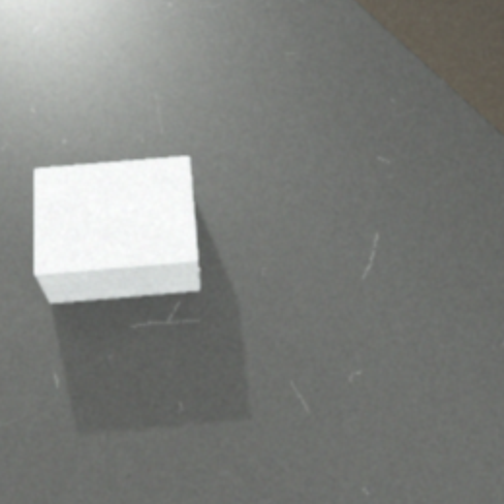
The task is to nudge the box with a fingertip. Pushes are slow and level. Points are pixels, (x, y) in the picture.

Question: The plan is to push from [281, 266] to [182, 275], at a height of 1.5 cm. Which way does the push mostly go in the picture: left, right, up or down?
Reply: left

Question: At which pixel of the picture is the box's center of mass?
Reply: [118, 230]

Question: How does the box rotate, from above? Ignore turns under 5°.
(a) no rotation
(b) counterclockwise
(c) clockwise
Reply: c
